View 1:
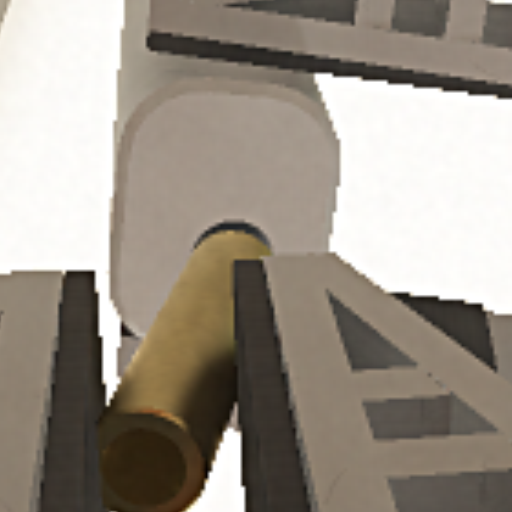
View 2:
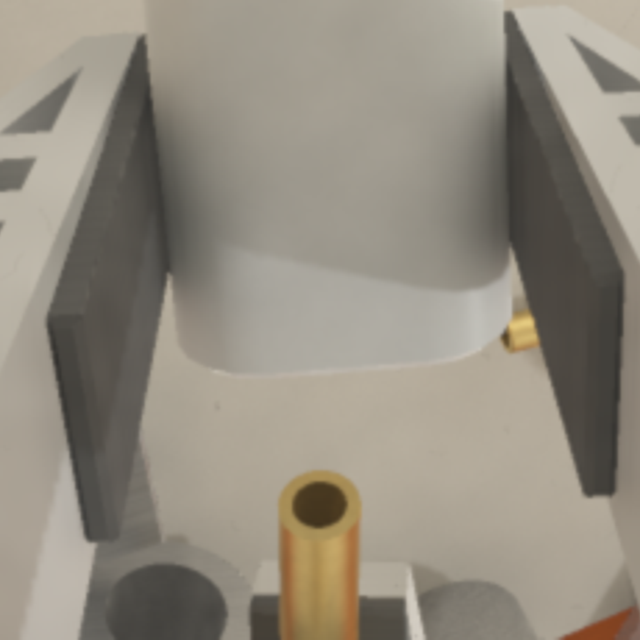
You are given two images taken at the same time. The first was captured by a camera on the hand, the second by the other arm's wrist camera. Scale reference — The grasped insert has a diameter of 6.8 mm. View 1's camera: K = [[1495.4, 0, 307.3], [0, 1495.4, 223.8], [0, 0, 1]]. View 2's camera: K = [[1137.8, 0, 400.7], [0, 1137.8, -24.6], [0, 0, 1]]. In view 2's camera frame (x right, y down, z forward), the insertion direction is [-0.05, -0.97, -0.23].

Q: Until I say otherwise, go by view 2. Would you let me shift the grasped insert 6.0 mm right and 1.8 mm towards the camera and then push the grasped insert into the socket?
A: Not yet. Swing the grasped insert's back end 3.4° right and 12.4° towards the camera, pivoting on its tip. Then make that move, and slide it straight in.
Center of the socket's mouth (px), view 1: (232, 259)
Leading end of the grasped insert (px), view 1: (233, 275)
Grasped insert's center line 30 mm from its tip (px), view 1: (151, 452)
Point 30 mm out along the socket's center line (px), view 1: (259, 434)
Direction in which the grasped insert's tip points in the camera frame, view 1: [0.10, -0.29, 0.95]
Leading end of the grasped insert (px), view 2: (319, 504)
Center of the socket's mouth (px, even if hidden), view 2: (384, 314)
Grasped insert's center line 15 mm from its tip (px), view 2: (319, 625)
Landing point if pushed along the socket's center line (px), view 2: (305, 309)
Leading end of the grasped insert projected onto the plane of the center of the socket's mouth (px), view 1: (220, 191)
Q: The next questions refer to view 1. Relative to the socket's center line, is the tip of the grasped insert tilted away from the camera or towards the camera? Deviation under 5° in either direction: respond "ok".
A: Away
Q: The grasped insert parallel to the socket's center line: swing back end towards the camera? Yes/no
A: No
